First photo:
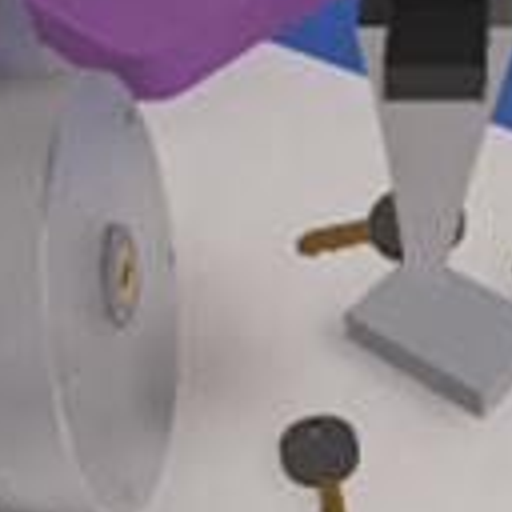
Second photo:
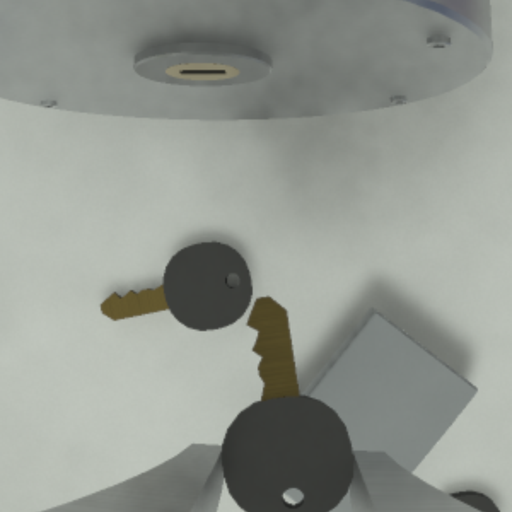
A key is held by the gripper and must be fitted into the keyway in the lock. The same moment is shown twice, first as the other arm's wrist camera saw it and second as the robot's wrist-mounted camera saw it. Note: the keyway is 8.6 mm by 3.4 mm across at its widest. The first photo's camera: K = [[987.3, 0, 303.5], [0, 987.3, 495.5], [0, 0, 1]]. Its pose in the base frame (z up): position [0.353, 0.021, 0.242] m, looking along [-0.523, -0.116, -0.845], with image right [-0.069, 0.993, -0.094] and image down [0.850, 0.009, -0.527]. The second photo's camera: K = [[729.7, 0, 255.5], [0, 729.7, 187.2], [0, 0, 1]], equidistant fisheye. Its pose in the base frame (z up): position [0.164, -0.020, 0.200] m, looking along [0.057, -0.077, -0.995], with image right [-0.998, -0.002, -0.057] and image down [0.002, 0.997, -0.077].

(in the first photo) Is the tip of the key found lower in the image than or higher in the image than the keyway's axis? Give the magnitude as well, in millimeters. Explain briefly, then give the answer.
Leading end at (296,247), keyway at (125,275)
Gap along the axis ≈ 41.7 mm
Pushed straight in, it lands at (135,251)
Its miss has a component of 23.7 px toward the top of the picture
Scale that way ≈ 4.07 px/mm
Offset = 23.7 / 4.07 = 5.8 mm
Answer: 5.8 mm higher

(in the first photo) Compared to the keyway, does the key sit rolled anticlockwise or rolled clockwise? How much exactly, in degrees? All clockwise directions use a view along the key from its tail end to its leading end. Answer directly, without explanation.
0 degrees

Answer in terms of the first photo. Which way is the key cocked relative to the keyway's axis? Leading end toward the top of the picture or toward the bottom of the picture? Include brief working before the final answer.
Leading end at (296,247)
30 mm back along its center line: (414,222)
If it were straight, that would be at (416,245)
The difference has a component of 22.8 px toward the top of the picture
At about 4.17 px/mm, that's 22.8 / 4.17 = 5.5 mm
Its tail end leans asin(5.5 / 30) = 11° that way, so its leading end points toward the bottom of the picture
Answer: Down

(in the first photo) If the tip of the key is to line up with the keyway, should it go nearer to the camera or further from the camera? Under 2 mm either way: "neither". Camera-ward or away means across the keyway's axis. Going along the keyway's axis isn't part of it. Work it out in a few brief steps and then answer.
The first photo: leading end at (296,247), keyway at (125,275)
The second photo: leading end at (263,297), keyway at (202,71)
Let g be the gap along the axis, d the offset away from the first photo's camera, and s the offset downward in the first photo
s ≈ -5.8 mm
In the first photo it looks 42.8 mm out along the axis: 0.96 g + 0.29 d = 42.8
In the second photo it looks 11.5 mm across the axis (right is positive): 0.8 d - 0.6 s = 11.5
Solving: g = 41.6 mm, d = 10.0 mm
Answer: Nearer
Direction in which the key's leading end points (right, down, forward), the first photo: [-0.98, 0.18, 0.12]
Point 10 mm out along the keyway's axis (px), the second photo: (201,124)
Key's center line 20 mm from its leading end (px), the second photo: (279,403)
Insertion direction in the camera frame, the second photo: [0.00, -1.00, 0.08]
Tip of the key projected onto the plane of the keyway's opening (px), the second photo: (263,74)
